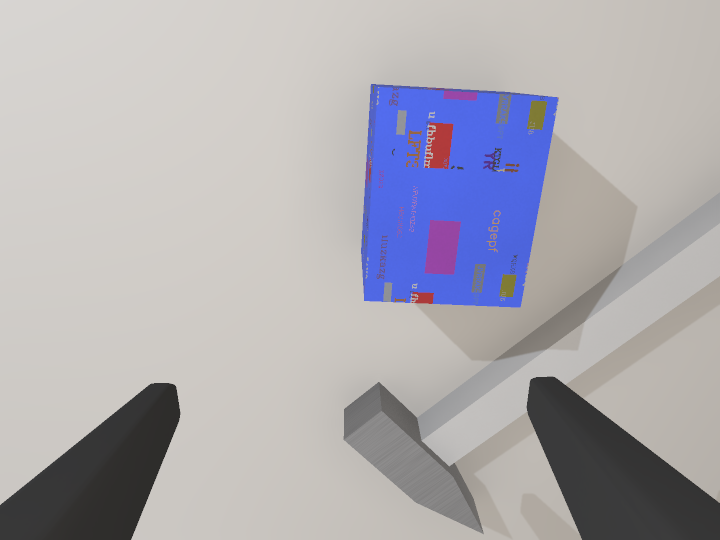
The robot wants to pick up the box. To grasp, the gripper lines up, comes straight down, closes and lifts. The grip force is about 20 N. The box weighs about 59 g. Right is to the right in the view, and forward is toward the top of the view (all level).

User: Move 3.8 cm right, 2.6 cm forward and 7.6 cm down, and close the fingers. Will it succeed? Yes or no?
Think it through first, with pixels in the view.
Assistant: Open fingertips: (350, 200) and (574, 198)
Their height above the table: 5.4 cm
Way in: clear.
The fingers overlap it by 0.3 cm from their tips.
Width at the pads: 5.7 cm
Once gripped, the pads press on it head-on.
Weight: about 59 g
Center of mass: (441, 188), 0.2 cm horizontally from the middle of where it's gripped
The pads can hold that.
Answer: Yes
